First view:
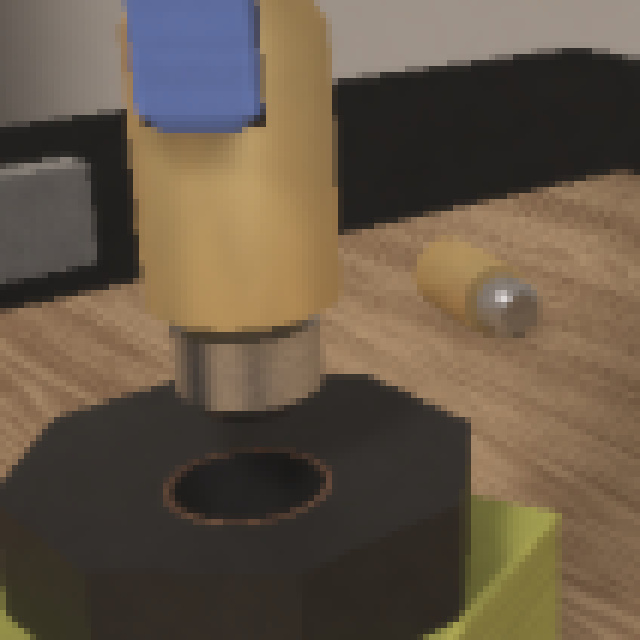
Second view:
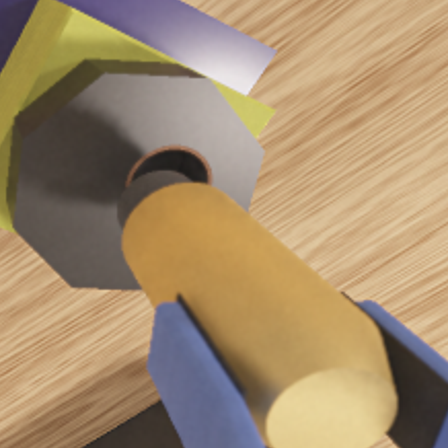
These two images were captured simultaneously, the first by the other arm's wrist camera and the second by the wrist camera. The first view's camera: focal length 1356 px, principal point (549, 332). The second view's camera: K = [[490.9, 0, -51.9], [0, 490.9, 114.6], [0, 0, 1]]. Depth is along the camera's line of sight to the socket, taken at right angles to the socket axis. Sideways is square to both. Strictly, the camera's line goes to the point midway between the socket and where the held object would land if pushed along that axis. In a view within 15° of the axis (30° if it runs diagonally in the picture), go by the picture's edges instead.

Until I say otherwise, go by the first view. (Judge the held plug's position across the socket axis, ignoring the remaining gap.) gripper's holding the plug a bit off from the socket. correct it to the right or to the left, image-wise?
to the left
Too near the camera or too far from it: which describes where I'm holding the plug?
Too far from it.
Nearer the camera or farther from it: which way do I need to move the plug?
Nearer the camera.
